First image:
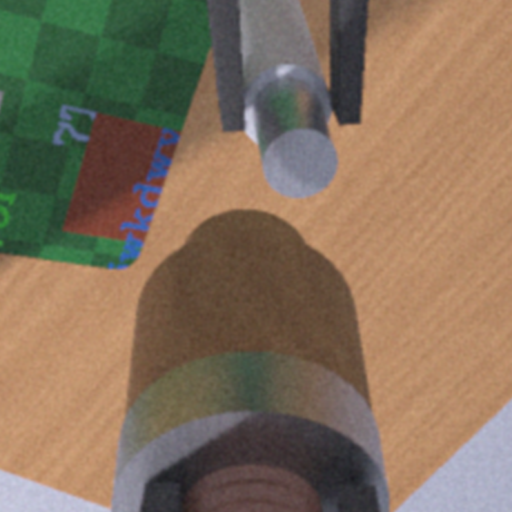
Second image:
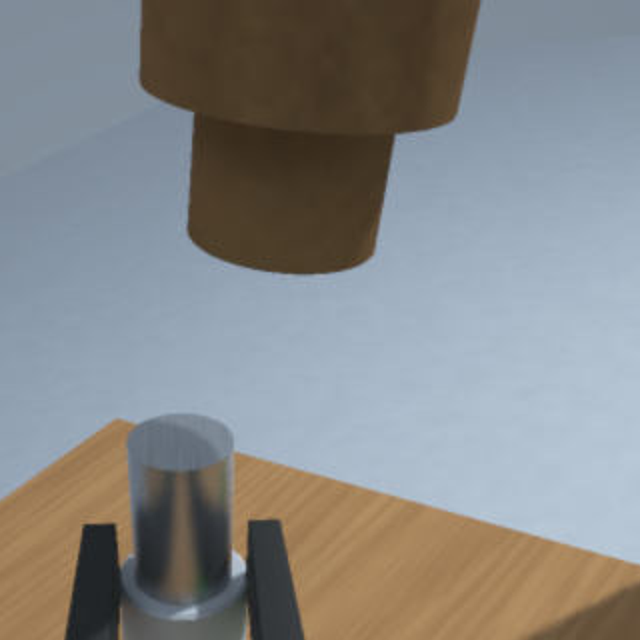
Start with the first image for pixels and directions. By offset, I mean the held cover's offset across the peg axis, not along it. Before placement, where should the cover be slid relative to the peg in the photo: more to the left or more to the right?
It should be slid more to the right.
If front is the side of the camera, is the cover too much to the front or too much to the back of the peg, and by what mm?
Too much to the back, 3 mm.
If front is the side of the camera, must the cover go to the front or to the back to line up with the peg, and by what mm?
To the front, 3 mm.
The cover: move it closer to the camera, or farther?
Closer
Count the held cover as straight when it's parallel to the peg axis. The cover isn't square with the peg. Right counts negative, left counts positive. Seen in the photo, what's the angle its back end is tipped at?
4°
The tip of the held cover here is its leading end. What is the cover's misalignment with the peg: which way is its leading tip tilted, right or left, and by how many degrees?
Right, 4 degrees
